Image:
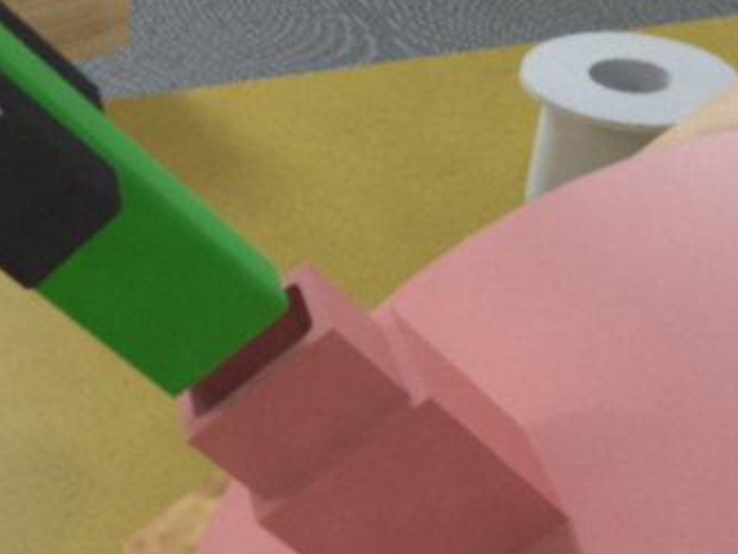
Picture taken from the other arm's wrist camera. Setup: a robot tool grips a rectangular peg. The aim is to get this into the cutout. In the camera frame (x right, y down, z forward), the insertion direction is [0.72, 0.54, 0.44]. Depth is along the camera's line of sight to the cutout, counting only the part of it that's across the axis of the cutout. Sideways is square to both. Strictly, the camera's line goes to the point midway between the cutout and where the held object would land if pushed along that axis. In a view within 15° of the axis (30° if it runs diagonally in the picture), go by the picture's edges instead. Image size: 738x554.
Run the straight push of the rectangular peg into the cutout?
Yes. It's lined up and straight, so push it straight in.
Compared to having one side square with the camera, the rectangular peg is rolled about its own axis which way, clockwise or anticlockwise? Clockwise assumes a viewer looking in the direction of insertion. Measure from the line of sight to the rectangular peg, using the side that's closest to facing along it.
clockwise
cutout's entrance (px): x=246, y=350
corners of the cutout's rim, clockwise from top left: x=183, y=370, x=297, y=278, x=315, y=328, x=195, y=421
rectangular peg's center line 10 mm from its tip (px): x=163, y=282
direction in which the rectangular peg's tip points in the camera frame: [0.72, 0.54, 0.44]
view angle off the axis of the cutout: 57°
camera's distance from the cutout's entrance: 16.7 cm
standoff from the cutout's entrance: 4 mm
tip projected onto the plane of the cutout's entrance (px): x=246, y=350
